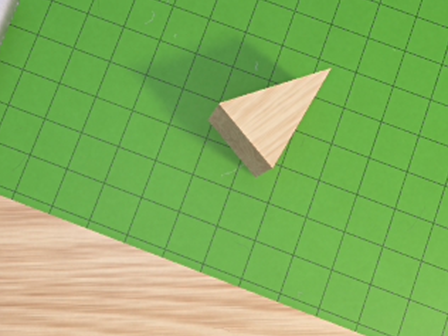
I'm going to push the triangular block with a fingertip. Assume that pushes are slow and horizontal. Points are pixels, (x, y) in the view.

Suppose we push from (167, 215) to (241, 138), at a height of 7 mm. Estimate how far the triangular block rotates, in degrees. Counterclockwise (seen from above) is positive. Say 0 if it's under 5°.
0
